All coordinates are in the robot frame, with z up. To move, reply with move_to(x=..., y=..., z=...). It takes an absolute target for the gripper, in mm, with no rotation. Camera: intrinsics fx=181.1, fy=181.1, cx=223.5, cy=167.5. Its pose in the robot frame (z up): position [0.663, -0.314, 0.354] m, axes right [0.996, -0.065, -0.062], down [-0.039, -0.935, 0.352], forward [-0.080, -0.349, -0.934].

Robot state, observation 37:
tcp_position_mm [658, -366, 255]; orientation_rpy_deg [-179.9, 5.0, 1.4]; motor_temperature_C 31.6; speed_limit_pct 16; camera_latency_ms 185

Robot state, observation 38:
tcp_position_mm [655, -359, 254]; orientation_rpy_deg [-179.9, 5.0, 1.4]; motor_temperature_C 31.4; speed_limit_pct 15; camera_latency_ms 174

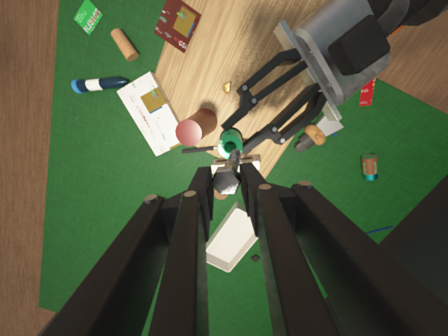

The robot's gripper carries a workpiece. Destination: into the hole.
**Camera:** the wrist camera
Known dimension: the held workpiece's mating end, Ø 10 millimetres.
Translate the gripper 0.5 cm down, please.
move_to(x=655, y=-359, z=249)
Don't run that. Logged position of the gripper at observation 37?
[658, -366, 255]
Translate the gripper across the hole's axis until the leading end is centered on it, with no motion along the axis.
move_to(x=650, y=-357, z=254)
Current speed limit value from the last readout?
15%
